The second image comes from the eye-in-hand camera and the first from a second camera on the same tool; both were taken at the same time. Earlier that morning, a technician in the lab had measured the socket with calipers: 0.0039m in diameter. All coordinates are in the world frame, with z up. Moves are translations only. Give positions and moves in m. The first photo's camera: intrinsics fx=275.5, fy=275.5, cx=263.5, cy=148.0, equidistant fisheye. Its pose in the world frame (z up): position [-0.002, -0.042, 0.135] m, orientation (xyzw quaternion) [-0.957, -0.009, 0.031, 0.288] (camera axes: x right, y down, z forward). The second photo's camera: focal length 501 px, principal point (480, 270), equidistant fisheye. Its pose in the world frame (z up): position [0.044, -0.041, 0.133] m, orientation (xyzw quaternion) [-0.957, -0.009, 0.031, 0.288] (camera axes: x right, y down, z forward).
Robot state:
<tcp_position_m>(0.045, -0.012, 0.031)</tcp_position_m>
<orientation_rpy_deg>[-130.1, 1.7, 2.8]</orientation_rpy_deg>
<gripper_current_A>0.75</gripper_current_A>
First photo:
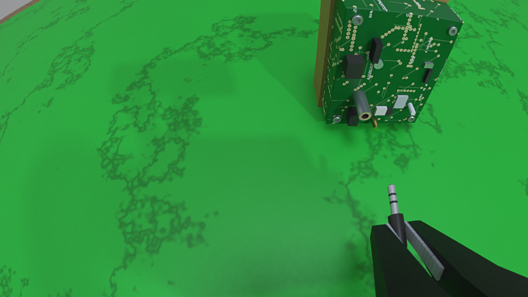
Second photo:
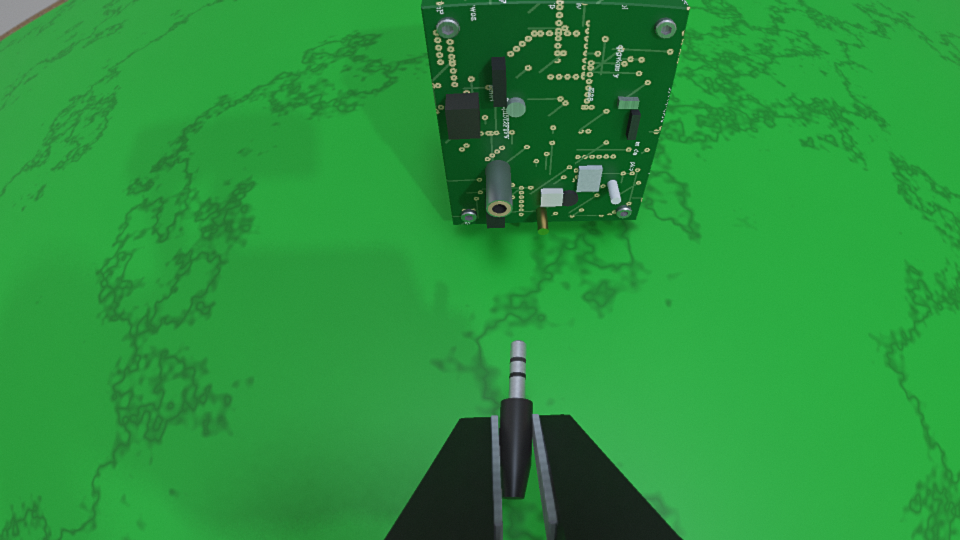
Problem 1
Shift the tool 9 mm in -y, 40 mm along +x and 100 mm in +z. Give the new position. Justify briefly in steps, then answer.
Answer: Now at (0.045, -0.012, 0.031)
Move by (0.040, -0.009, 0.100)
x: 0.045 + 0.040 = 0.085
y: -0.012 - 0.009 = -0.021
z: 0.031 + 0.100 = 0.131
=> (0.085, -0.021, 0.131)
